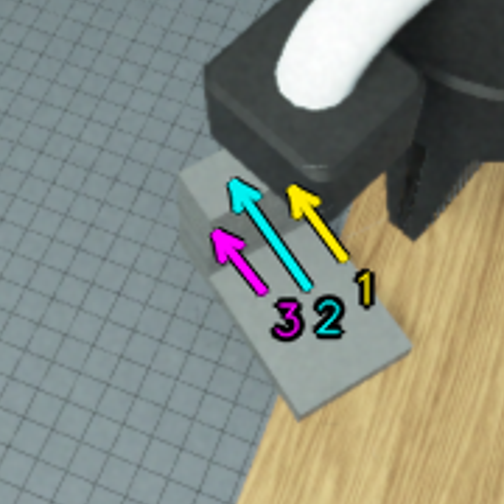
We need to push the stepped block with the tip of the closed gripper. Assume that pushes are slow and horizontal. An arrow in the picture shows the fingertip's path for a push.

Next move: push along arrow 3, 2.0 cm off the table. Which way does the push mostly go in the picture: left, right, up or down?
up

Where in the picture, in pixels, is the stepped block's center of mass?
(269, 237)

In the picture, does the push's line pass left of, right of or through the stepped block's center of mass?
Left of it

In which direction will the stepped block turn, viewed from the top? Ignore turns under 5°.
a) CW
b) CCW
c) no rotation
a
